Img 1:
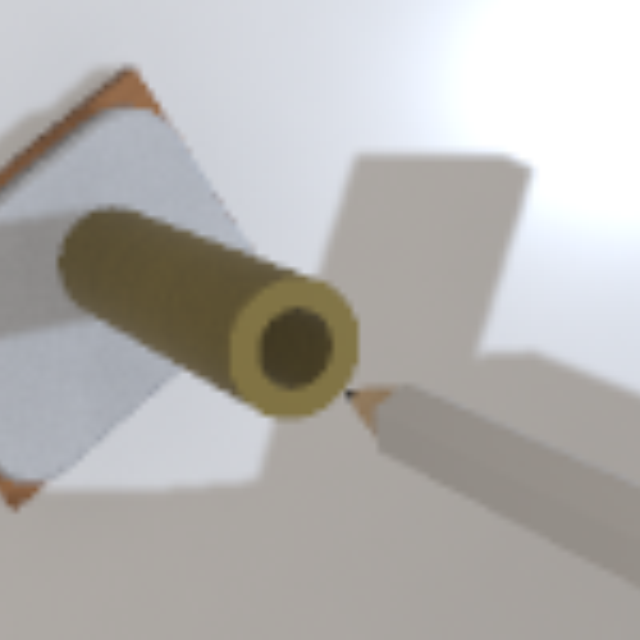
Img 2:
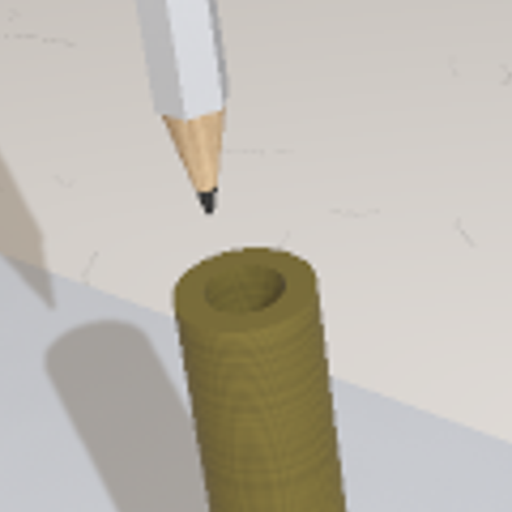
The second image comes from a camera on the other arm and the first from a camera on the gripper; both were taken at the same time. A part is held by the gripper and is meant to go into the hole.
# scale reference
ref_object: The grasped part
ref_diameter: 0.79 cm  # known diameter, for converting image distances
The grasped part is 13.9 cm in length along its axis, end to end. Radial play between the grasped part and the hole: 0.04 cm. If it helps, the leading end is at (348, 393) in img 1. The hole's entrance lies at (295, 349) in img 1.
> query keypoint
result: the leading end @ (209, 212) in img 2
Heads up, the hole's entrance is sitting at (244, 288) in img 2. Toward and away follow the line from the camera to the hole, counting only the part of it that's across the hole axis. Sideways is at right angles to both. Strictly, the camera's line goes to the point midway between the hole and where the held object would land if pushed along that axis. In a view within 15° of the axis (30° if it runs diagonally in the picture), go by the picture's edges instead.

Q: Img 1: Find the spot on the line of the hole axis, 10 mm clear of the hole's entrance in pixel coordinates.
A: (334, 367)

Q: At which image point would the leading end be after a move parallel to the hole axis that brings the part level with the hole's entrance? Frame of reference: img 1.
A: (305, 372)

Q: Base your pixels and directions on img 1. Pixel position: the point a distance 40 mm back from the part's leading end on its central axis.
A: (558, 495)

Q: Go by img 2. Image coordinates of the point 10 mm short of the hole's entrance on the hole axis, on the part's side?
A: (232, 208)

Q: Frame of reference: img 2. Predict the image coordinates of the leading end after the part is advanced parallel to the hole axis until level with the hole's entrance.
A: (223, 301)

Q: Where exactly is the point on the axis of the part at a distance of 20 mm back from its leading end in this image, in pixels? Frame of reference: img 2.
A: (182, 37)

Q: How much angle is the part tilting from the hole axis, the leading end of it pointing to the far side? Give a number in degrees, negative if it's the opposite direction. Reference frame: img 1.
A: 0

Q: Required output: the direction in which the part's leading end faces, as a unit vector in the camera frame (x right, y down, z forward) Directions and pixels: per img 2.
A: [0.11, 0.86, 0.50]

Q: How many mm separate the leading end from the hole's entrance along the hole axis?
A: 10.9 mm

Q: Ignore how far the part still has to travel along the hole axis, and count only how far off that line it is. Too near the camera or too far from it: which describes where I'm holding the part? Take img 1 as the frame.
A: Too far from it.

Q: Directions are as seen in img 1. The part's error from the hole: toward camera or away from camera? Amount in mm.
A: Away from camera, 2.3 mm.
